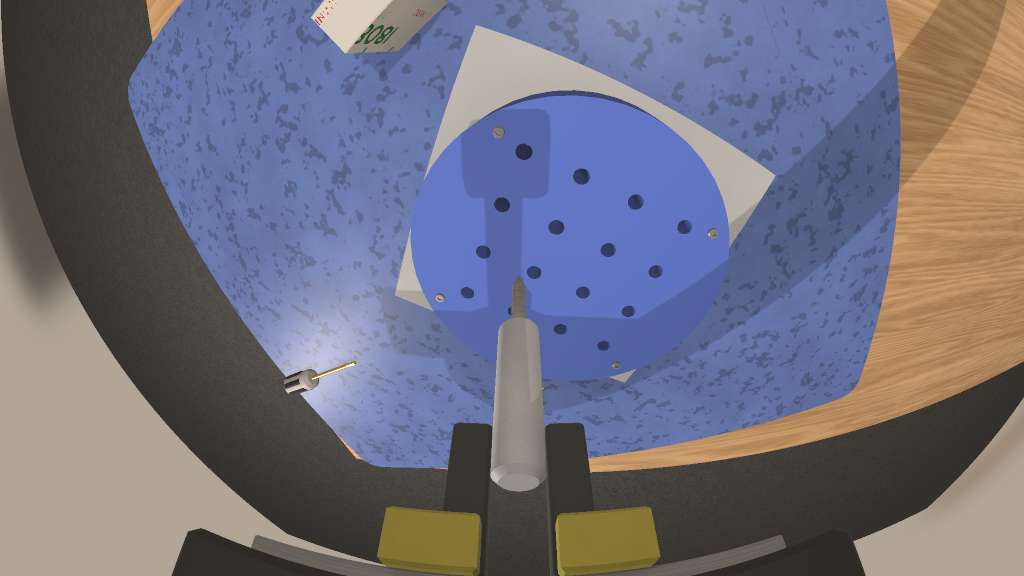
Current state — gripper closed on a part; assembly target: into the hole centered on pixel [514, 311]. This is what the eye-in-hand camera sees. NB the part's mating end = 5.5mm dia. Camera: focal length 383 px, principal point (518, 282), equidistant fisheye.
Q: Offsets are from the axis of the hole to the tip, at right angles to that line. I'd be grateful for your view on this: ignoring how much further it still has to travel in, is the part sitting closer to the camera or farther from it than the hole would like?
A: closer

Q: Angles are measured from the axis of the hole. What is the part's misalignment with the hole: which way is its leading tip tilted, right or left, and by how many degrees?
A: Left, 7 degrees

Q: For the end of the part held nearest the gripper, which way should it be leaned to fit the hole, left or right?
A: left

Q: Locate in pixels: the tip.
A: (518, 276)

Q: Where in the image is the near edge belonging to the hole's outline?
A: (515, 306)

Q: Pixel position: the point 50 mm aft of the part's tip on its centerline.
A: (518, 357)

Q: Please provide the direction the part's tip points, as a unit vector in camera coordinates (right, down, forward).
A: [0.00, -0.55, 0.83]

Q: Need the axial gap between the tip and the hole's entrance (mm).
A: 2.5 mm

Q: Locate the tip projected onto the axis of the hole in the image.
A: (513, 314)

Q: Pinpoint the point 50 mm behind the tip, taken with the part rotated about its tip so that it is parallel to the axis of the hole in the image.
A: (499, 355)

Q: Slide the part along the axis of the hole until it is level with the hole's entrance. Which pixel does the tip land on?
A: (519, 273)
